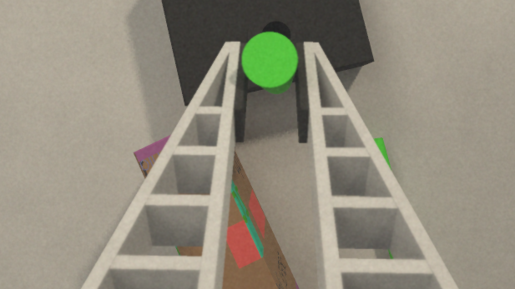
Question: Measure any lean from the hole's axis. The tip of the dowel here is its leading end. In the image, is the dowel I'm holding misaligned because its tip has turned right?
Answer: Yes
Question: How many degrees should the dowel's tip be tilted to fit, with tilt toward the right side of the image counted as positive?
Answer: -2°
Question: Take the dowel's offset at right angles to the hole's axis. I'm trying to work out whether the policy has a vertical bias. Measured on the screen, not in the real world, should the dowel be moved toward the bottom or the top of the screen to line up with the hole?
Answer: Top
